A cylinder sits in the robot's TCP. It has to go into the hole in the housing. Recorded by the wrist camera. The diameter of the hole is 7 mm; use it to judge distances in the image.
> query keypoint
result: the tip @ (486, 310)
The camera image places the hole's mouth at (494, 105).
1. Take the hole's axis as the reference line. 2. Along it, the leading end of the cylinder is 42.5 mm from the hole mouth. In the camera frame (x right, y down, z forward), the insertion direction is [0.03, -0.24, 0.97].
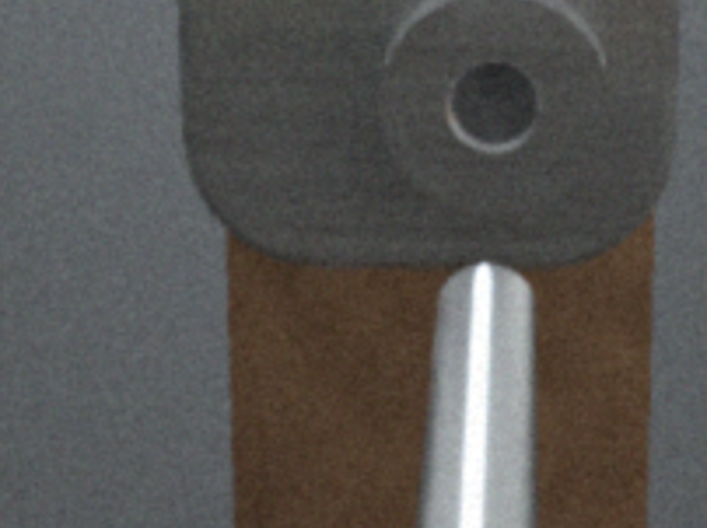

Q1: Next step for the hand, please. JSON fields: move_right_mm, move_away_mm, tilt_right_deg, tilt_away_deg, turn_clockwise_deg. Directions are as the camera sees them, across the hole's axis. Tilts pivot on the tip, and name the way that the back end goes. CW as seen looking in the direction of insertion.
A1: {"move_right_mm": 0.0, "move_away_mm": 0.4, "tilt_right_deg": 0, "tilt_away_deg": 0, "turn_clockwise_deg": 0}
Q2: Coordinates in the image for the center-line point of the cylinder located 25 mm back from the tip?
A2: (477, 507)
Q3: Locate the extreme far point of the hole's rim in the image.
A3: (492, 146)
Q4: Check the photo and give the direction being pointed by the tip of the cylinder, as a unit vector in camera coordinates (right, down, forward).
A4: [0.03, -0.24, 0.97]
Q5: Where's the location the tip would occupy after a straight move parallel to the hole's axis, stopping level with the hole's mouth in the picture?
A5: (494, 100)
